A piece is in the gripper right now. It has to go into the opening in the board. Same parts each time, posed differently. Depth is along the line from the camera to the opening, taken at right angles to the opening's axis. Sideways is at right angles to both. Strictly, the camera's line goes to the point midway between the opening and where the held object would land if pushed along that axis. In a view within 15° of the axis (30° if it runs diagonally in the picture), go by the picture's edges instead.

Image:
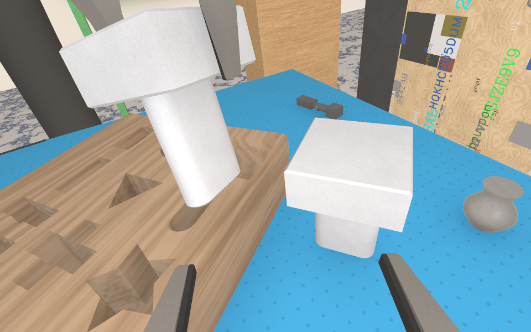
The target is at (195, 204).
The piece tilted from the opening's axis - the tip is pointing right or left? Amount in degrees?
3 deg right
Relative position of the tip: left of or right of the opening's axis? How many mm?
13 mm right
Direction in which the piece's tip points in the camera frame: [0.24, 0.89, 0.39]

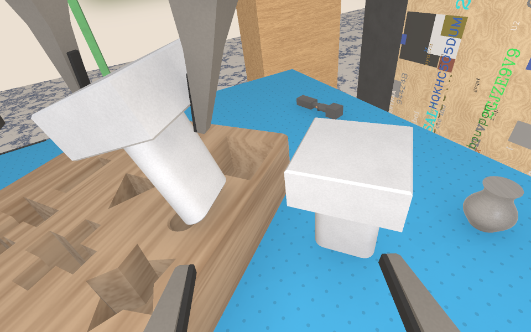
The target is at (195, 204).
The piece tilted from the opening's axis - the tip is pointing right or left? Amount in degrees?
14 deg right
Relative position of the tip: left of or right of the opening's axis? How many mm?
7 mm right
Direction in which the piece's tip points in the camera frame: [0.40, 0.77, 0.49]

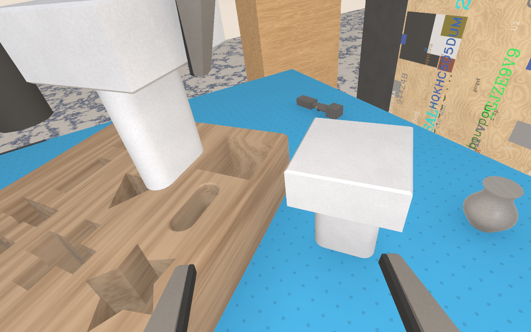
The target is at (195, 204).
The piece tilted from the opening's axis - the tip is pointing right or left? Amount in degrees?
0 deg
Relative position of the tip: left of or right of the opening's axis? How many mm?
2 mm left
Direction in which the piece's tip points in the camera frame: [0.11, 0.79, 0.61]

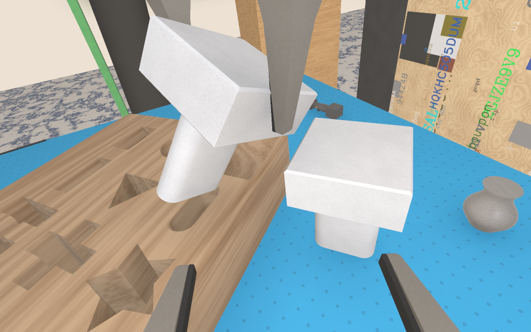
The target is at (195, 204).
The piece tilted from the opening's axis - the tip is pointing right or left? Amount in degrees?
30 deg left
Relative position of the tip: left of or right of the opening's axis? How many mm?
0 mm
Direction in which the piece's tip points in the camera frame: [-0.43, 0.75, 0.49]

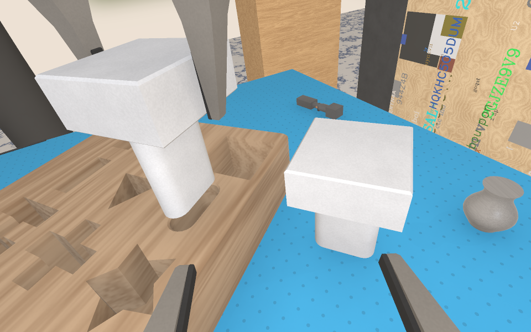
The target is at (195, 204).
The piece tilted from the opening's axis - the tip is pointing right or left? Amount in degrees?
0 deg
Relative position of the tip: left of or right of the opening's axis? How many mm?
0 mm
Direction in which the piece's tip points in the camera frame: [0.11, 0.80, 0.59]

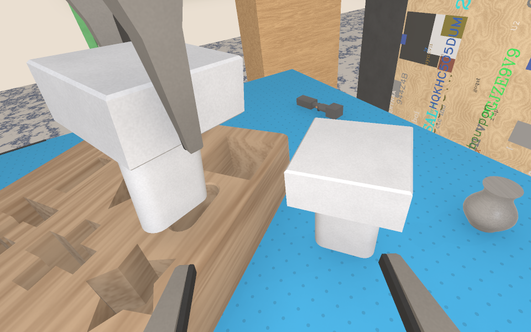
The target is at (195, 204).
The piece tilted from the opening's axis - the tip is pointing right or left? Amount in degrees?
7 deg left
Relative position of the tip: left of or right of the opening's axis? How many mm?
10 mm left
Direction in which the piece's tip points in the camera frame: [-0.02, 0.81, 0.58]
